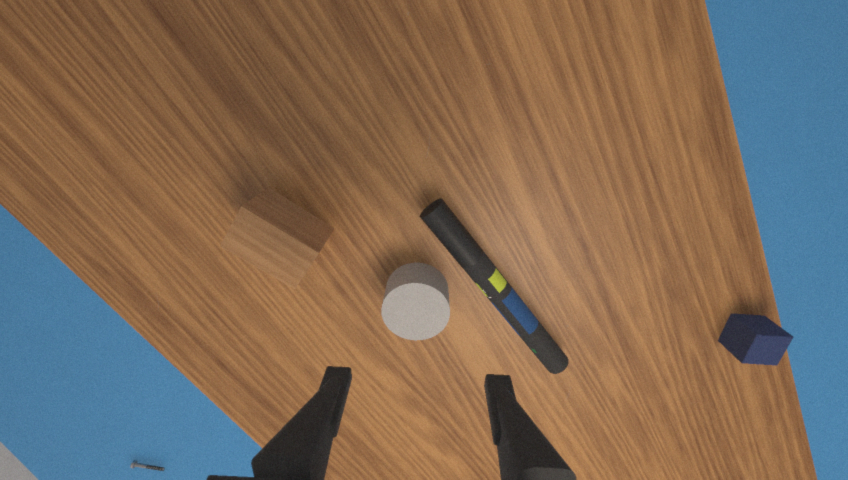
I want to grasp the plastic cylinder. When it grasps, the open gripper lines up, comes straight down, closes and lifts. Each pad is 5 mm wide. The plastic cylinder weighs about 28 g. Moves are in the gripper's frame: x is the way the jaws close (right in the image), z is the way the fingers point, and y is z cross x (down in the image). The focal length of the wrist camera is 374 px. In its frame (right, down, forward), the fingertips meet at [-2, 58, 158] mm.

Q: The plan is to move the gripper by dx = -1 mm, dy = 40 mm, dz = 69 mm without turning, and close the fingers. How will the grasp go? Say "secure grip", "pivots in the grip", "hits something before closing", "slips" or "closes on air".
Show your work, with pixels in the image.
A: Open fingertips: [373, 341] and [461, 345]
Their height above the table: 17 mm
Way in: clear.
Between the pads: nothing. They close 7 mm to the side of it.
Answer: closes on air

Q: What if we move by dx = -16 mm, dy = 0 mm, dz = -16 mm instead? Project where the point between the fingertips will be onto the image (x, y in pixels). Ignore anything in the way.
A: [375, 405]
